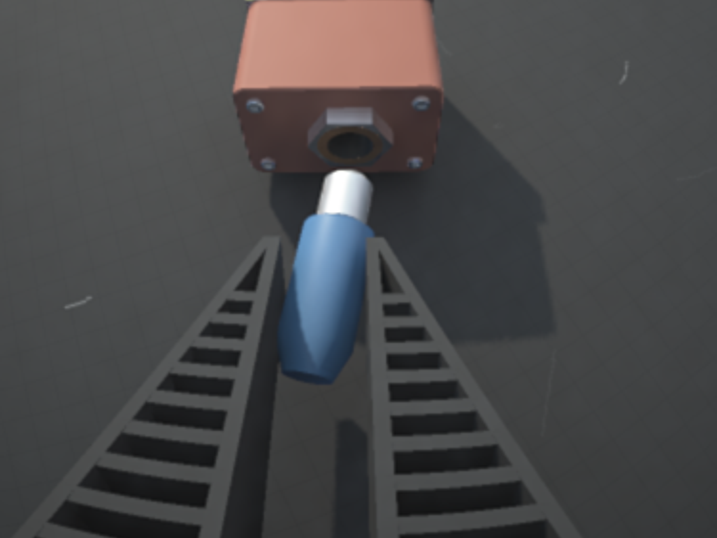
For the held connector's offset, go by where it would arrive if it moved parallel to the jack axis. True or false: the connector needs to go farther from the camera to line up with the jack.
True
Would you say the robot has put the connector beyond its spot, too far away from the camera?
No
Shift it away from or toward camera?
Away
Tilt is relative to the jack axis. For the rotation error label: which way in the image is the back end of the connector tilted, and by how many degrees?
Left, 10°
